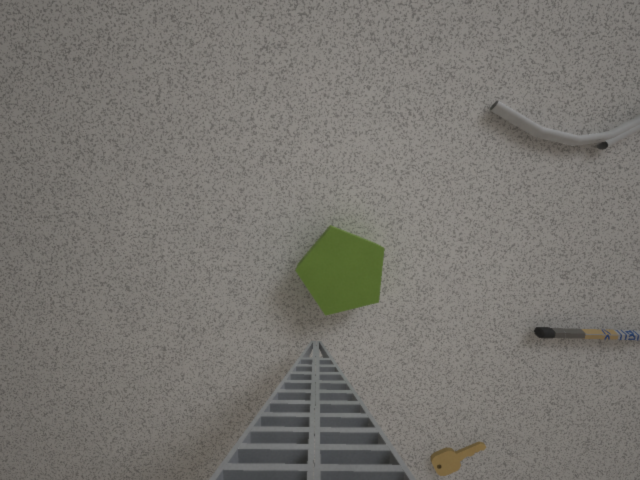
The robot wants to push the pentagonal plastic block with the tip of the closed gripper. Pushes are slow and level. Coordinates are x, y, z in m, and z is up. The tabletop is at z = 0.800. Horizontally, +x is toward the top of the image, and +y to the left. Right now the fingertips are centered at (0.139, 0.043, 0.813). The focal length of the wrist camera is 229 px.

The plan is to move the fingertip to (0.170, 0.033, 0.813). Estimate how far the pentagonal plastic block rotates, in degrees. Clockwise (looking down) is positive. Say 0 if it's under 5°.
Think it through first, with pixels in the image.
The push goes from (316, 343) to (331, 300).
In the image, it goes mostly up.
The center of mass is at (341, 269).
The push's line passes through the center of mass.
Pushing up, through the center of mass, slides it with almost no turn.
Answer: 0

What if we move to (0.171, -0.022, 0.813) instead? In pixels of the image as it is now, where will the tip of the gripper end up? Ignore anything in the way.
(411, 298)

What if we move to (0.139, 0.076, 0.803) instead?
(272, 336)

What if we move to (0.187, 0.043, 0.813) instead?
(315, 277)

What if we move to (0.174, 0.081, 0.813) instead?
(260, 294)
